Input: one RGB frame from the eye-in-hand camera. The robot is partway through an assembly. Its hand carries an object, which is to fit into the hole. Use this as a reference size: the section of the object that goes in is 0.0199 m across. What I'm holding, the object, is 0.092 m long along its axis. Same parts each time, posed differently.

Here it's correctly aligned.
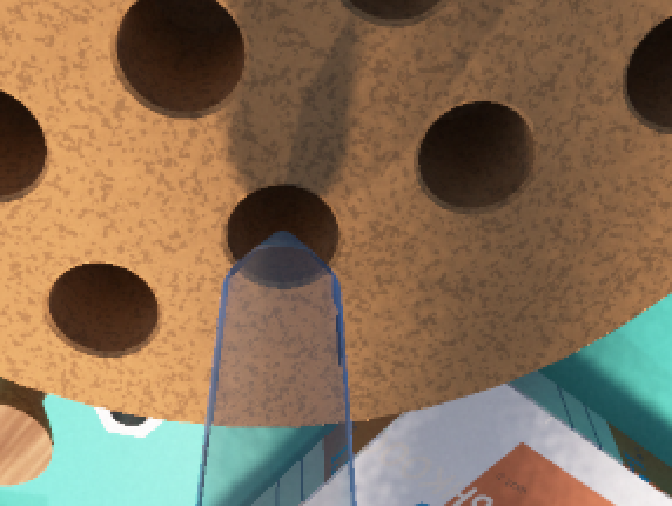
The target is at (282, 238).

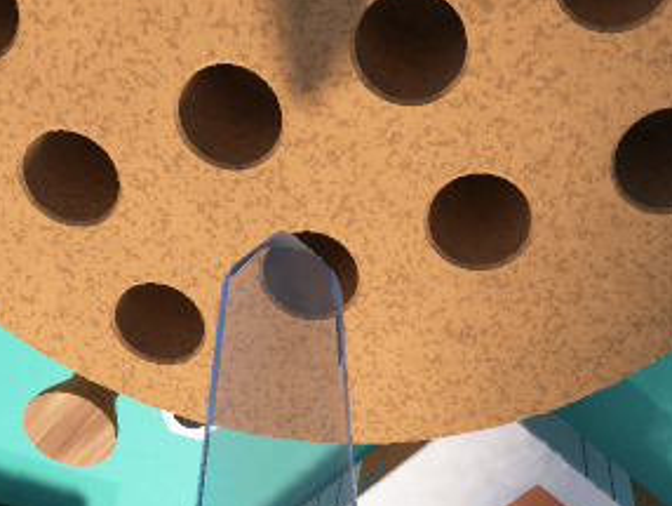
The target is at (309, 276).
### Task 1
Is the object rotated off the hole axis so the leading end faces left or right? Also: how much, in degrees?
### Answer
left, 10 deg
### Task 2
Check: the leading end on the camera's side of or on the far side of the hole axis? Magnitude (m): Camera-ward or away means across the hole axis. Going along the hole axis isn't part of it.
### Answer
camera's side, 0.0185 m

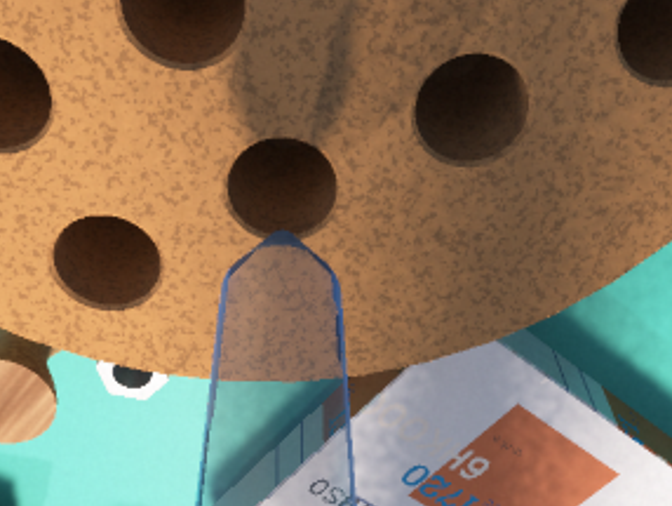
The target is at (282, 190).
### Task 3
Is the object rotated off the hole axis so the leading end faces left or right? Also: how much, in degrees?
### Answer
0 deg
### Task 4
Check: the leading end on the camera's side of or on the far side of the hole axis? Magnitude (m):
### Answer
far side, 0.0052 m

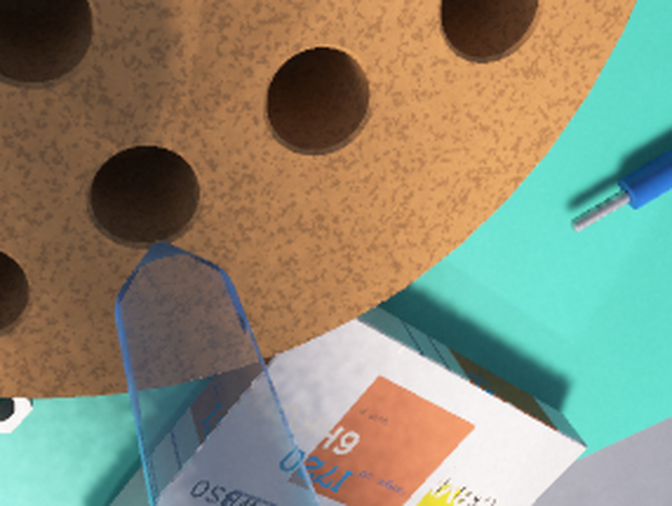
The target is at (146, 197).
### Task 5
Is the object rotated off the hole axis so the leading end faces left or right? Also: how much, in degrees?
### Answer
0 deg
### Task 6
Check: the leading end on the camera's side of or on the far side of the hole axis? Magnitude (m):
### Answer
far side, 0.0028 m

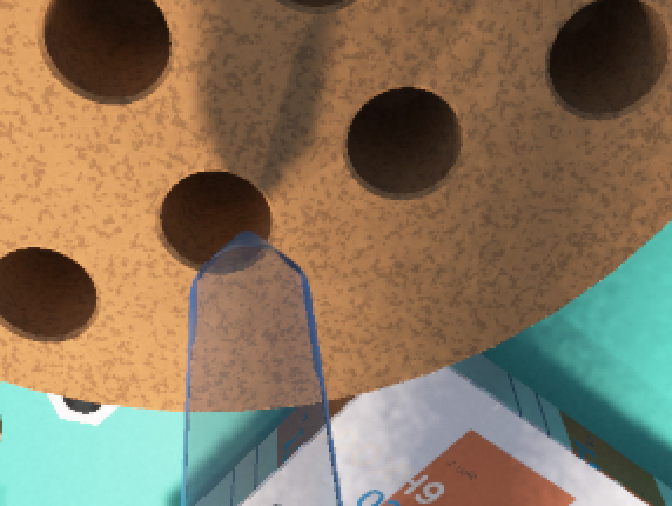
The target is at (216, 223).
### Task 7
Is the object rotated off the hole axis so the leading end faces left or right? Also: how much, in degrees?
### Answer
left, 4 deg
